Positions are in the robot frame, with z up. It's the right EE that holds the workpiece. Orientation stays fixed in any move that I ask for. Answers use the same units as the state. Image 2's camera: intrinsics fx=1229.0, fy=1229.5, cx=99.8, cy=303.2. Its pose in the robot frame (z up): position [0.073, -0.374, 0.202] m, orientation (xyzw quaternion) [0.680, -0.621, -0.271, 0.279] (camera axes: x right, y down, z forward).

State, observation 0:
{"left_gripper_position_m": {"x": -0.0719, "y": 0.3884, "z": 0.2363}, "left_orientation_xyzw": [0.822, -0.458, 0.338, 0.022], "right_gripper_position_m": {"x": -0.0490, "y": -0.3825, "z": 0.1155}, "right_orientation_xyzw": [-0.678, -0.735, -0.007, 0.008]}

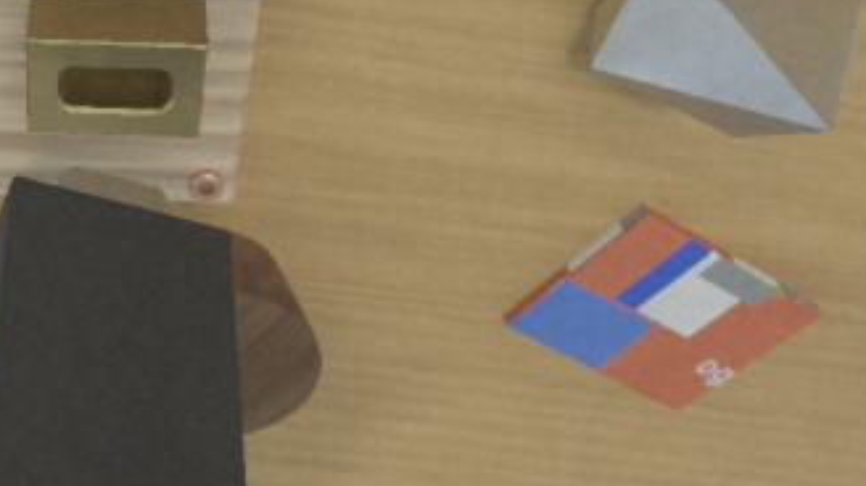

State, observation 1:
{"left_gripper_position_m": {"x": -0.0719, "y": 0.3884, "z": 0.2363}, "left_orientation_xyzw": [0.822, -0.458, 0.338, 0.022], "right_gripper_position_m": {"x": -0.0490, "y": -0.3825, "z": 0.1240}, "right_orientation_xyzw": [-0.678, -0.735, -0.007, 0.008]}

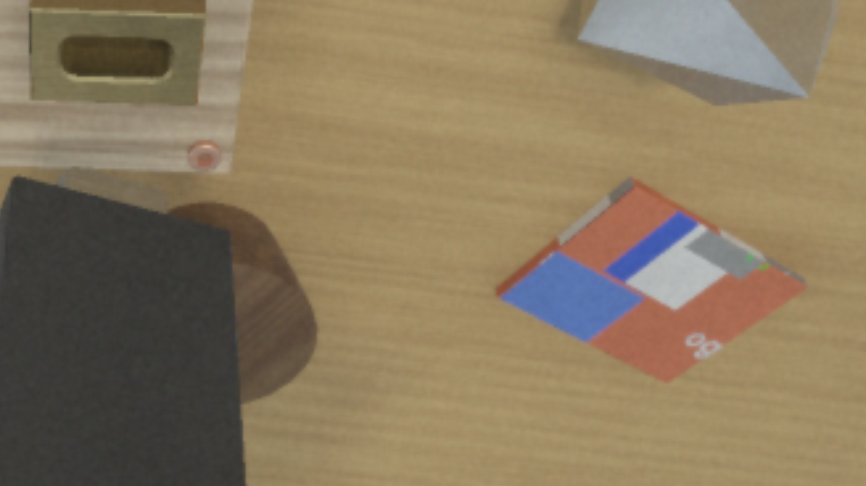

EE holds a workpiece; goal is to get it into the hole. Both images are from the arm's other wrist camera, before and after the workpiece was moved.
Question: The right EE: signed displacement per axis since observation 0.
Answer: {"x": 0.0000, "y": 0.0000, "z": 0.0085}
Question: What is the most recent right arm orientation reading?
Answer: [-0.678, -0.735, -0.007, 0.008]
